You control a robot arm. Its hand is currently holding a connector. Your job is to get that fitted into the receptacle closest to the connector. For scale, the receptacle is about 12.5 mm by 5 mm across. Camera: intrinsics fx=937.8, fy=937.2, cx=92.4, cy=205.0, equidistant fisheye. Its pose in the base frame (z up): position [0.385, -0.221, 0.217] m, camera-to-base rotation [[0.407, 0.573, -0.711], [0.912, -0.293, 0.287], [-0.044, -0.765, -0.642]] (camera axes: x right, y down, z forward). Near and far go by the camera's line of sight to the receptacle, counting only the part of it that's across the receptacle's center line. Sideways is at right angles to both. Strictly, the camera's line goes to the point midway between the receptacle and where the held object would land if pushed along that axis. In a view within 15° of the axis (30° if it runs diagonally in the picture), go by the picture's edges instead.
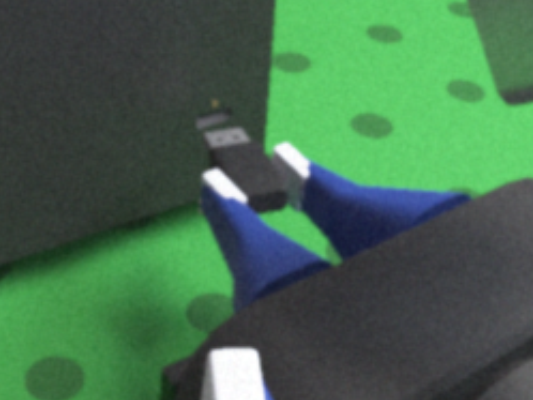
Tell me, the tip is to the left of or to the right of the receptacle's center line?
Left
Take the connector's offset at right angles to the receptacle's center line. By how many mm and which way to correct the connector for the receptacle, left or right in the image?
2.4 mm right
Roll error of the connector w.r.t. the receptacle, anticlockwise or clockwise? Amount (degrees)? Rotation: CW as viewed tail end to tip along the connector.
0°
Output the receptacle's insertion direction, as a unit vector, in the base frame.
[-1.00, 0.00, 0.00]
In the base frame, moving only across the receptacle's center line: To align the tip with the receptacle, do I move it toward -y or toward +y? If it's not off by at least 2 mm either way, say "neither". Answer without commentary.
+y
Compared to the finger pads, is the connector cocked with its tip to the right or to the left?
Right
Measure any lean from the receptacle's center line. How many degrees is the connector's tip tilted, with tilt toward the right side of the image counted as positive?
6°
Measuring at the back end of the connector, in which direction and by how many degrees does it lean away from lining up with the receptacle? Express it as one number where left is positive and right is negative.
+6°
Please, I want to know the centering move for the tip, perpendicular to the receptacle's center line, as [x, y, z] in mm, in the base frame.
[0.0, 4.4, -1.9]
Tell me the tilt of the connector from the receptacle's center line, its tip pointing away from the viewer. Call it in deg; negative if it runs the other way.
15
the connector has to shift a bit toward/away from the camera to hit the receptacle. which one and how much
away, 4.1 mm
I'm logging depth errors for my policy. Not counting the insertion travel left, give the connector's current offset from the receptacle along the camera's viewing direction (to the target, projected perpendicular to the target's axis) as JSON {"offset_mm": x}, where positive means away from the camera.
{"offset_mm": -4.1}
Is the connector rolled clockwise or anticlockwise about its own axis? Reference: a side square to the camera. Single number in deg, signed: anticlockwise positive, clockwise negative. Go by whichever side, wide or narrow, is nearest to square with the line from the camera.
-28
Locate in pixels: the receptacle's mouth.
(214, 117)
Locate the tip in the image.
(222, 136)
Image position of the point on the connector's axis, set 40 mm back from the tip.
(264, 203)
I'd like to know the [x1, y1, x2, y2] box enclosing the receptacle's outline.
[196, 105, 231, 128]
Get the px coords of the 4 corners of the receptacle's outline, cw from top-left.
(197, 115), (231, 105), (230, 118), (196, 128)
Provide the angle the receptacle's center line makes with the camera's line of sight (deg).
45°
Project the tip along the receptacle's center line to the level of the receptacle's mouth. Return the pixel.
(202, 115)
